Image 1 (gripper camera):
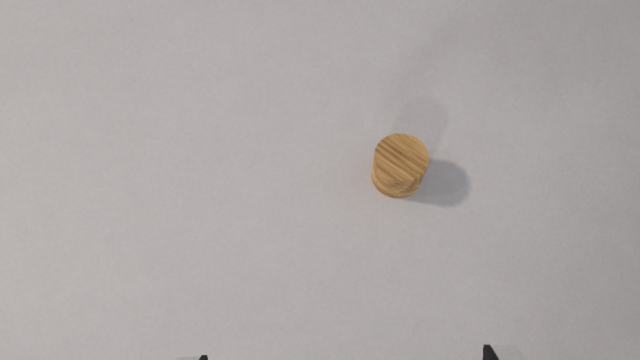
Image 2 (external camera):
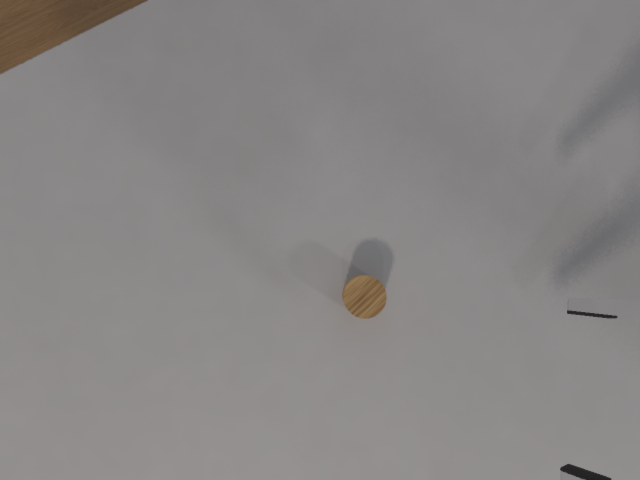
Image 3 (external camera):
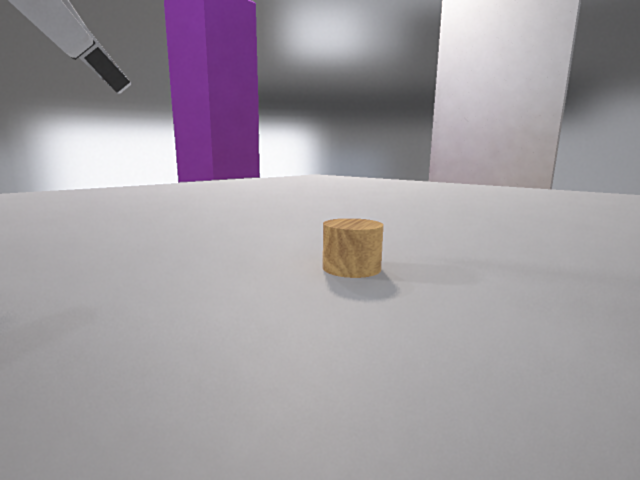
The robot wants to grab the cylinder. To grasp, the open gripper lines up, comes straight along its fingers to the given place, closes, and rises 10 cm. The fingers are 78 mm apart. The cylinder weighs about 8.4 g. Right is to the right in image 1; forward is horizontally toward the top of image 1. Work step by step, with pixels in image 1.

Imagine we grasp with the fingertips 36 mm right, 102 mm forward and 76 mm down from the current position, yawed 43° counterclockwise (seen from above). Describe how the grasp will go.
Open fingertips: (354, 216) and (449, 125)
Their height above the table: 11 mm
Way in: clear.
The fingers overlap it by 16 mm from their tips.
Width at the pads: 27 mm
Once gripped, the pads press on it head-on.
Weight: about 8.4 g
Center of mass: (398, 166)
The pads can hold that.
Answer: It's held firmly, and lifts cleanly.
